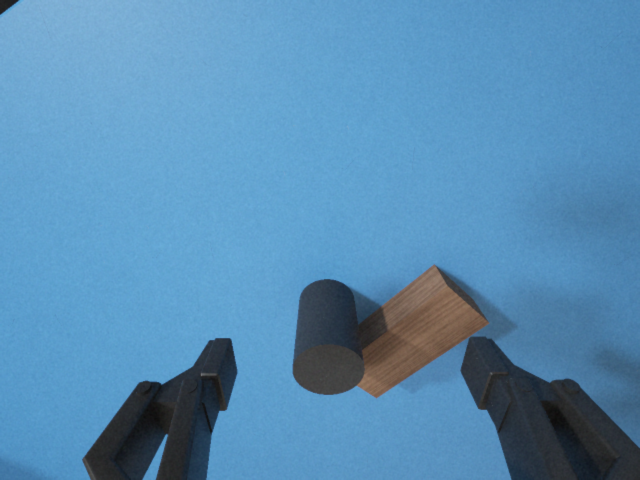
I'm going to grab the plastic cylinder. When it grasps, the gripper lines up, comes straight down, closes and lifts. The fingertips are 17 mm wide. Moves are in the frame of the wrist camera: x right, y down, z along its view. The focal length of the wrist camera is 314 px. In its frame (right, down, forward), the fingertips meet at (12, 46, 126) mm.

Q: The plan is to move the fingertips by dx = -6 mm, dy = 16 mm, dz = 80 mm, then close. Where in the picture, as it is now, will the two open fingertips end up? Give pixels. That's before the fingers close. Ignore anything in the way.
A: (259, 334) and (399, 333)

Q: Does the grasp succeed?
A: Yes.

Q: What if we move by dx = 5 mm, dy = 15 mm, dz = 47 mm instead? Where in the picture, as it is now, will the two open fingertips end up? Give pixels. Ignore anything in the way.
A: (266, 352) and (433, 351)

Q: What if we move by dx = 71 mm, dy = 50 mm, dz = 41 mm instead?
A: (389, 421) and (562, 420)

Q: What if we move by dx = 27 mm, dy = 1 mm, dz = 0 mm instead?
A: (301, 357) and (530, 356)

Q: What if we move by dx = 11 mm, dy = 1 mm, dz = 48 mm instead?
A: (278, 326) and (444, 325)

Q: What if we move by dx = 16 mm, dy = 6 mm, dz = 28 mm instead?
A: (282, 346) and (469, 345)

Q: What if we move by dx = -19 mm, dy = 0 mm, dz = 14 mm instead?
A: (201, 343) and (407, 342)

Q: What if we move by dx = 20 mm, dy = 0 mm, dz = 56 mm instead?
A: (294, 320) and (453, 319)

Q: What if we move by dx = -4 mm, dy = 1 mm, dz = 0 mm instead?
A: (226, 358) and (455, 357)
